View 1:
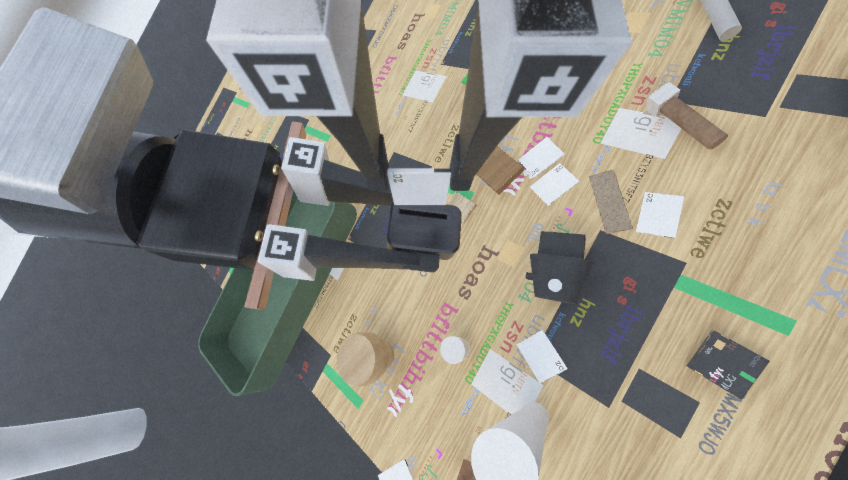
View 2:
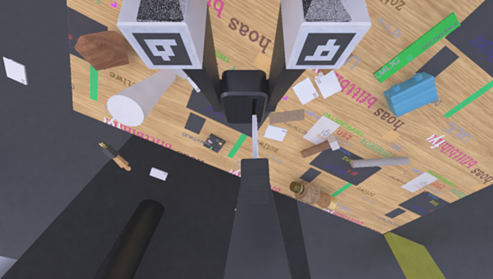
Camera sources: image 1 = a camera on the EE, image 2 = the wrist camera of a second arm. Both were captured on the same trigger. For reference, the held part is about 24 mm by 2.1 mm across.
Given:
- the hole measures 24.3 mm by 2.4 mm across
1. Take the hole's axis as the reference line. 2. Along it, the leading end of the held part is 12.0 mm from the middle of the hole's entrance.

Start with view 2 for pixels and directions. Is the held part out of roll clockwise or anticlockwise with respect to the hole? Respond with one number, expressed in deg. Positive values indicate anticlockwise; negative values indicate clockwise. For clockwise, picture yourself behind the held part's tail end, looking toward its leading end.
+6
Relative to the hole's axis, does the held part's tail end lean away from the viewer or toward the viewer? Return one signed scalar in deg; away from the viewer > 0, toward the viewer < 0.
-5
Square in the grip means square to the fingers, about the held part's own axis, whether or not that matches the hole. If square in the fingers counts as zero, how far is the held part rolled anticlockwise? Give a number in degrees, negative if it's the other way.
0
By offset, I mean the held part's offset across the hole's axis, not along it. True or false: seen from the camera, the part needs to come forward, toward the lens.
False
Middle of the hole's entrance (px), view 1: (423, 213)
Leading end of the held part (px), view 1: (420, 203)
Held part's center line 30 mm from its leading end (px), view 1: (419, 173)
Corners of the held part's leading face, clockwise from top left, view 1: (394, 201), (445, 200), (445, 205), (394, 205)
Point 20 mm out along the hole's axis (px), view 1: (427, 197)
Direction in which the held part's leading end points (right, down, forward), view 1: [0.01, 0.29, 0.96]
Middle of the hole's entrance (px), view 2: (253, 110)
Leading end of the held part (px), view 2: (255, 126)
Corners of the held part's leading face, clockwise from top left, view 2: (252, 114), (256, 114), (257, 135), (254, 135)
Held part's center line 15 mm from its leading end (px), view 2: (255, 150)
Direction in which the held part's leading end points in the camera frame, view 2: [0.01, -0.89, 0.45]
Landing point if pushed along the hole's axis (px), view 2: (254, 107)
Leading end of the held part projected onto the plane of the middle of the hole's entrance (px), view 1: (418, 212)
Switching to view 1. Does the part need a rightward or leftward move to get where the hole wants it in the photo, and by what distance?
Rightward, 2.9 mm
